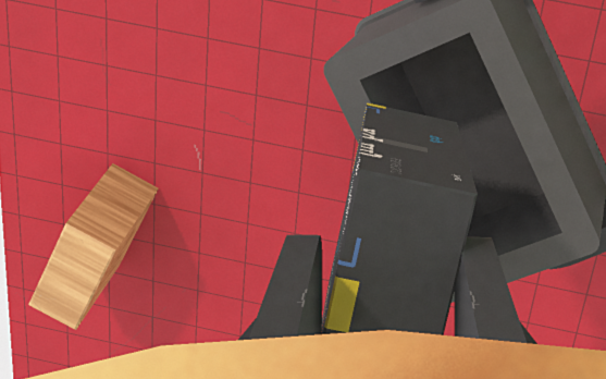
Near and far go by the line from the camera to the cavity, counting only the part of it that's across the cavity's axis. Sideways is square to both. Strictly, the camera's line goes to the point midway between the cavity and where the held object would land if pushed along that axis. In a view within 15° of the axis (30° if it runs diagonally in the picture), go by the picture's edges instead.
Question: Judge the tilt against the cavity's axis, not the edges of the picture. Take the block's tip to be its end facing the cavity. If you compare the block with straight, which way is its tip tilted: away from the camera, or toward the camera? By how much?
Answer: Away from the camera, 12 degrees
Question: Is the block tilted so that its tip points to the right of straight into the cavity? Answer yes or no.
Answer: no
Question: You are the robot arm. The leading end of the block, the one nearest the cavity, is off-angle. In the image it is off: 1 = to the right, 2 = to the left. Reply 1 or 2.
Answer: 2
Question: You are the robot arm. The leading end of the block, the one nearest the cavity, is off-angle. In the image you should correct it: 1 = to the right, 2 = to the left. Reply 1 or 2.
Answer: 1
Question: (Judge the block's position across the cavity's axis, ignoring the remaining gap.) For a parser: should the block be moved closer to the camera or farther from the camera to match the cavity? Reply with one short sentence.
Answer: It should be moved closer to the camera.
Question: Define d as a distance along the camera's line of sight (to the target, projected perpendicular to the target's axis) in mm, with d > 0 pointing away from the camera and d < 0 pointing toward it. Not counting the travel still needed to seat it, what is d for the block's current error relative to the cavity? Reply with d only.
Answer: 10.9
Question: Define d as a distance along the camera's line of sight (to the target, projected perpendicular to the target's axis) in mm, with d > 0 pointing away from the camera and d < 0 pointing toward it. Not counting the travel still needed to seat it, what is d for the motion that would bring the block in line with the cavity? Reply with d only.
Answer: -10.9
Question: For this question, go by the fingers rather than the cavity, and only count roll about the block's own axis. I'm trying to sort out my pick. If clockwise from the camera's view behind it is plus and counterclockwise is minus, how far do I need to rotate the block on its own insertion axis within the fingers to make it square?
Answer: -11°
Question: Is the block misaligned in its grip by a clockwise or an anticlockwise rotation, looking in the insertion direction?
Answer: Clockwise
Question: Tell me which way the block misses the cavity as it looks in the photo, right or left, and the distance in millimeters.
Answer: Left, 6.8 millimeters
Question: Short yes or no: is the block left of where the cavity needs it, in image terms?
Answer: Yes
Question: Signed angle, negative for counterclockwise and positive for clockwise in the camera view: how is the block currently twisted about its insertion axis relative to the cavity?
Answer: 38°
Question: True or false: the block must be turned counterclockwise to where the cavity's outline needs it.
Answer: True
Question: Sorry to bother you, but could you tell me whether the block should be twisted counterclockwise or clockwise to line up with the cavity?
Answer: Counterclockwise
